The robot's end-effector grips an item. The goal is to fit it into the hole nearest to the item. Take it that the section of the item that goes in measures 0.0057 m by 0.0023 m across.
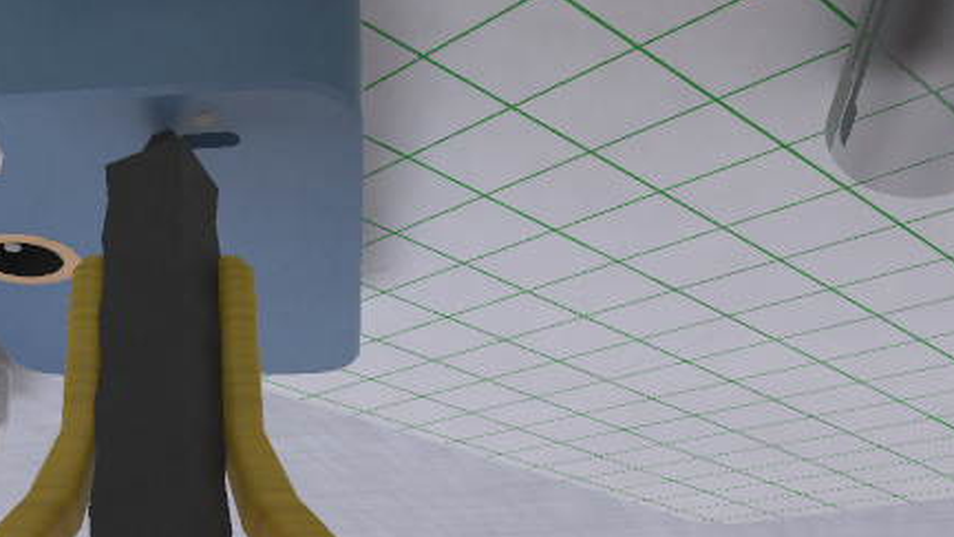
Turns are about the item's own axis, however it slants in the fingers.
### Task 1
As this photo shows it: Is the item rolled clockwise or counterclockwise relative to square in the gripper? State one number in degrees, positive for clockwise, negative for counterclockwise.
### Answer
-27.4
